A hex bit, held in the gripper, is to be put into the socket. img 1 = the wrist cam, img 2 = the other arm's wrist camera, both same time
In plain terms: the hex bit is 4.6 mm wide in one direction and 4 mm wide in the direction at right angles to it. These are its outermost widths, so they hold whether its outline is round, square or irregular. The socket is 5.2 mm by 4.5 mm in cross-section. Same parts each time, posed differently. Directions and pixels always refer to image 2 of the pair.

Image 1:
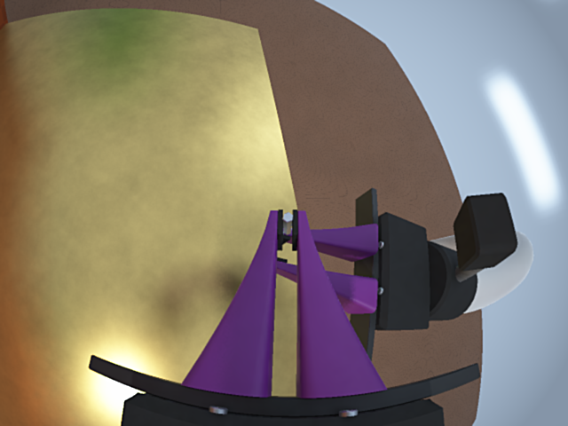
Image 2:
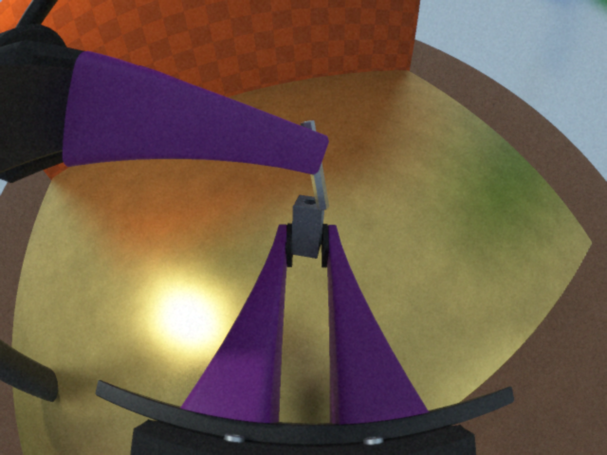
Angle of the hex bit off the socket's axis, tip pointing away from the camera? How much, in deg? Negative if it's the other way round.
-6
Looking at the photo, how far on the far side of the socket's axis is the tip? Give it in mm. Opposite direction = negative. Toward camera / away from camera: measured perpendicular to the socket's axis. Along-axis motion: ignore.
-7.5
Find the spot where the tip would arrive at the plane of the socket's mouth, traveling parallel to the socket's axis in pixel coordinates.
[322, 211]

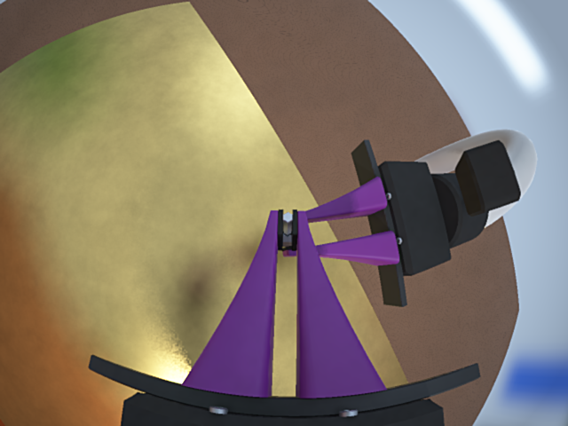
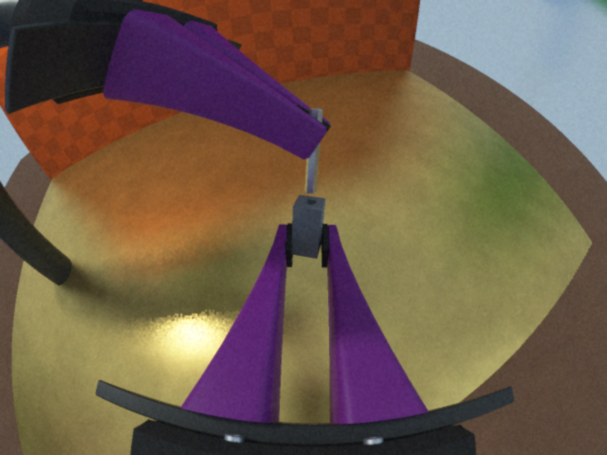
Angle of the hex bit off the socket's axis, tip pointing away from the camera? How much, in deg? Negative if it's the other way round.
0
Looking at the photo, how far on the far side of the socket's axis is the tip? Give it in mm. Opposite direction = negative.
0.0
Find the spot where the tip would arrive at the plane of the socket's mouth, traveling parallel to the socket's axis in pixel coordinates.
[309, 201]

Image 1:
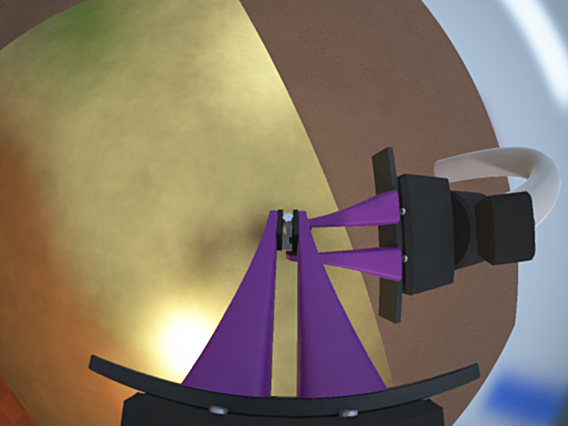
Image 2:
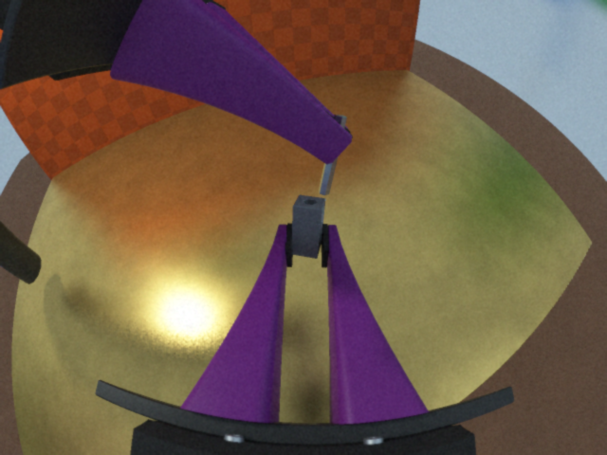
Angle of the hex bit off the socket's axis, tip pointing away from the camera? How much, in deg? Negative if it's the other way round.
2
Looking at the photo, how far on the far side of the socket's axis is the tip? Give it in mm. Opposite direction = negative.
3.0
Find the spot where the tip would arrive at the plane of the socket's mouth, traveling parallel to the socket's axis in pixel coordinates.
[323, 199]

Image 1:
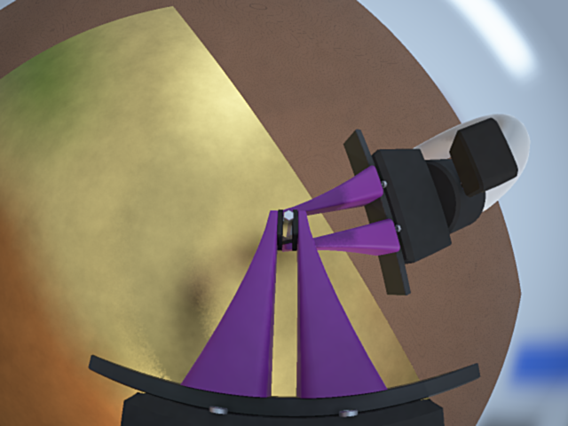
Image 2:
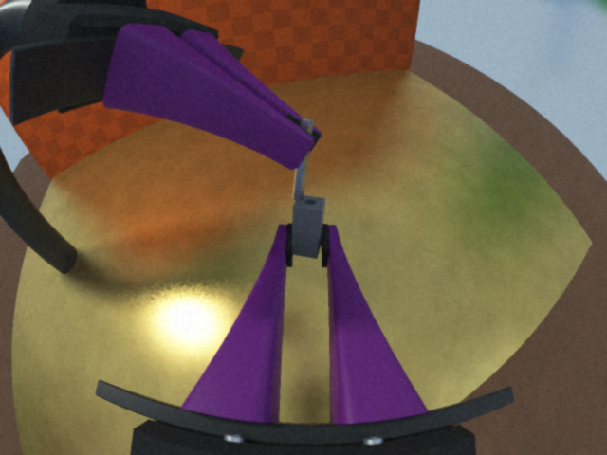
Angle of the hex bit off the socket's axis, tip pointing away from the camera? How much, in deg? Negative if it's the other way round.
3
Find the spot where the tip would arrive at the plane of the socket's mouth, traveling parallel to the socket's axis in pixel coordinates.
[297, 200]

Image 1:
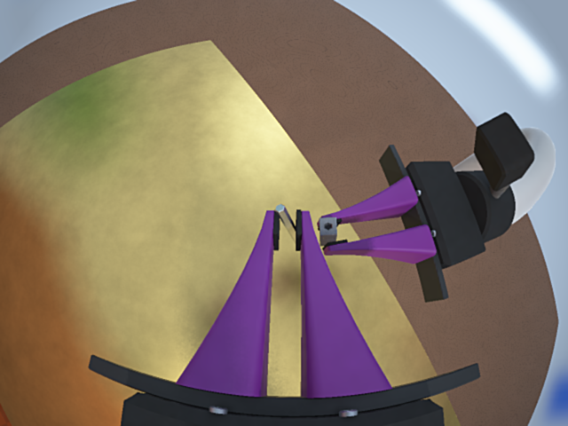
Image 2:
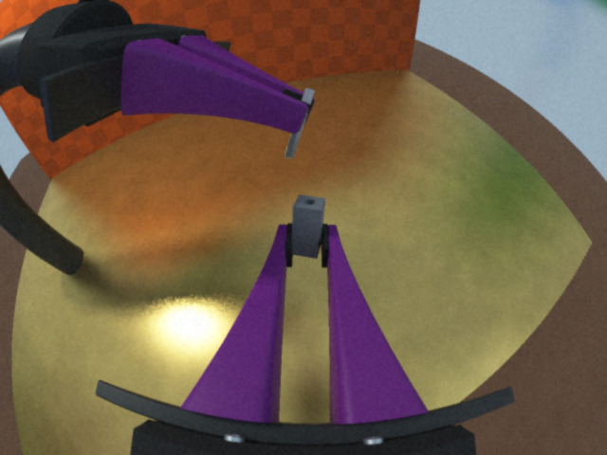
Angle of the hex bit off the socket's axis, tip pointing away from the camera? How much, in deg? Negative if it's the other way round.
-8
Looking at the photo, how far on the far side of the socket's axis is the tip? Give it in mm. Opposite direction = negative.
18.8
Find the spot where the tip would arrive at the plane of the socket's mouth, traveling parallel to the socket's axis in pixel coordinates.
[288, 182]

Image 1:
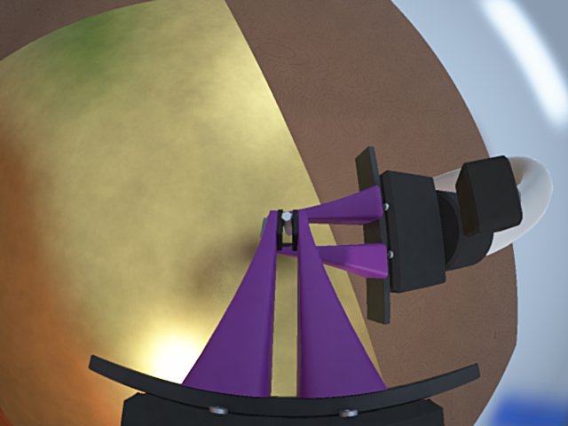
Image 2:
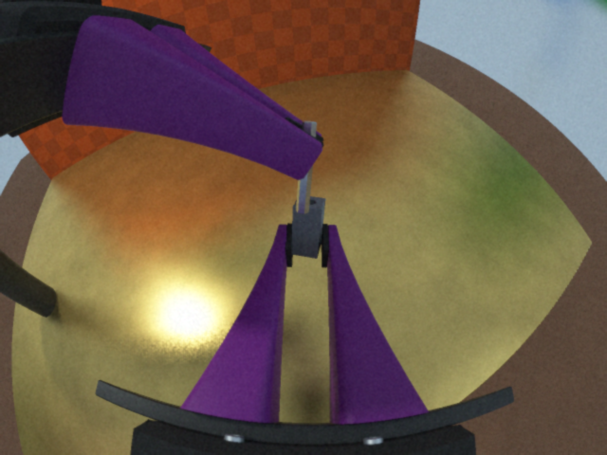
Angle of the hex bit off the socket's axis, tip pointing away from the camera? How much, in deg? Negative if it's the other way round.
-2
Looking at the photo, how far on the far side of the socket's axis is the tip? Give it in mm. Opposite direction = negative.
-10.5
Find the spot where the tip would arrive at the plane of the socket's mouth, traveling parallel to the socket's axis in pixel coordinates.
[302, 214]
